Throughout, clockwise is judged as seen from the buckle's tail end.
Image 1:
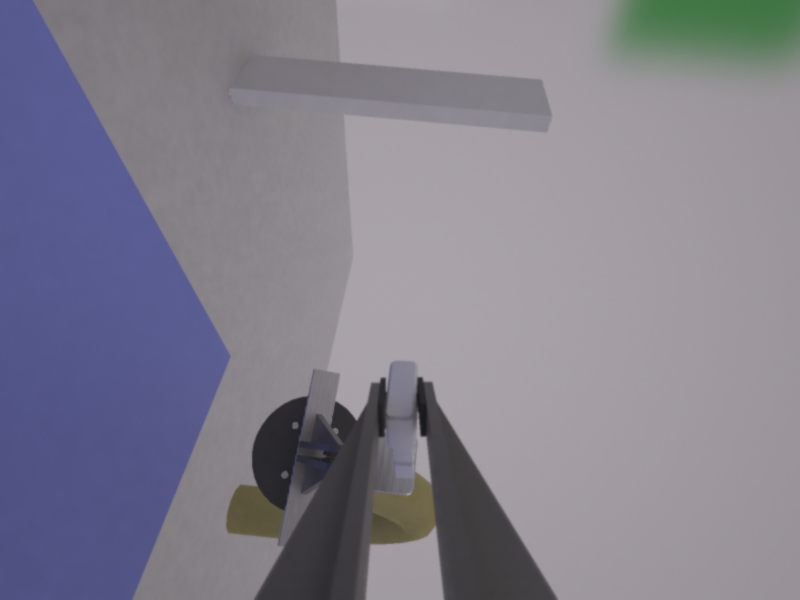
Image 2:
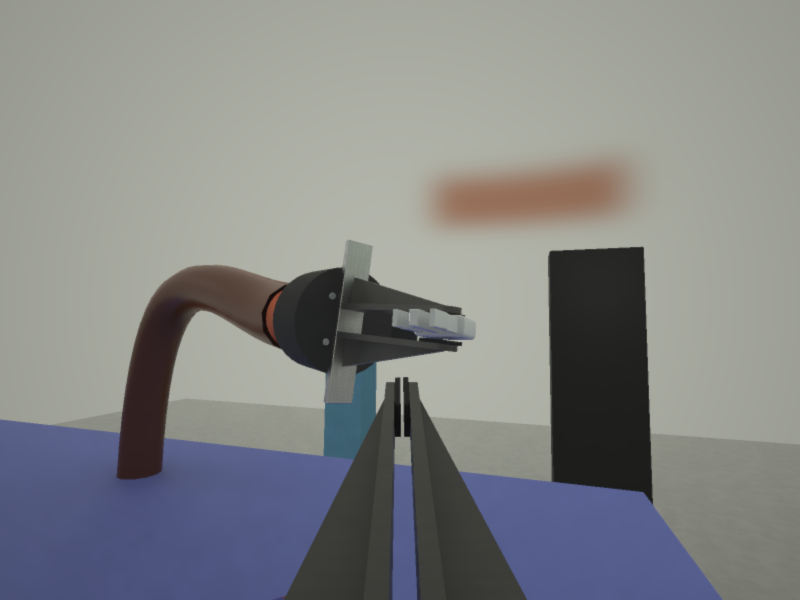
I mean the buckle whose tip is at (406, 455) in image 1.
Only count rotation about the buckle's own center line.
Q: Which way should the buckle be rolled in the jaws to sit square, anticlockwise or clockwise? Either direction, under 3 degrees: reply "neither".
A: anticlockwise

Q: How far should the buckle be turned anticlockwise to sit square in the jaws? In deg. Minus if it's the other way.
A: 5

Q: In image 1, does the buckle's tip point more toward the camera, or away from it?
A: away
